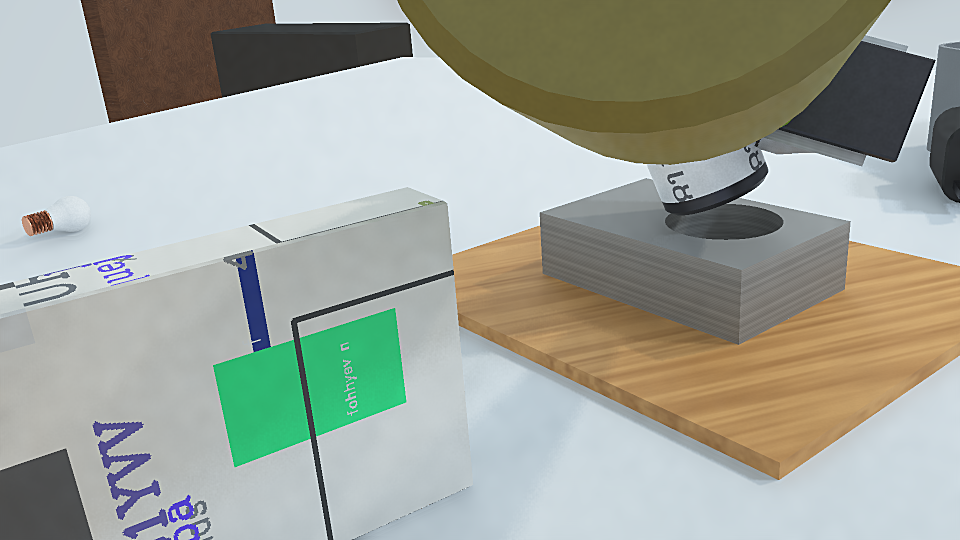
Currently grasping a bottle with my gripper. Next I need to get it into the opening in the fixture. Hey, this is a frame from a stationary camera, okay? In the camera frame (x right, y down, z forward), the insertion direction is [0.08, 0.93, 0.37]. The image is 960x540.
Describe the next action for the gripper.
Tilt the bottle's top 21.6° right, pivoting on its leading end. Shift the bottle 2 mm right and 2 mm towards the camera. Then slide it straight in.
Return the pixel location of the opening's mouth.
x=723, y=220
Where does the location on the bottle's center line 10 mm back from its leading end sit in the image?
x=708, y=170
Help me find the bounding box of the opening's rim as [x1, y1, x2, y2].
[665, 203, 783, 239]
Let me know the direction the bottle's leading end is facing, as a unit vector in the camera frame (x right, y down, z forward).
[0.42, 0.88, 0.22]
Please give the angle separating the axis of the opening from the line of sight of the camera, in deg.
71.7°
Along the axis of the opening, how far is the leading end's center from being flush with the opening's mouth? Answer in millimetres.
10 mm
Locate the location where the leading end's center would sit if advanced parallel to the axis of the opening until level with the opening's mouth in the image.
x=716, y=219
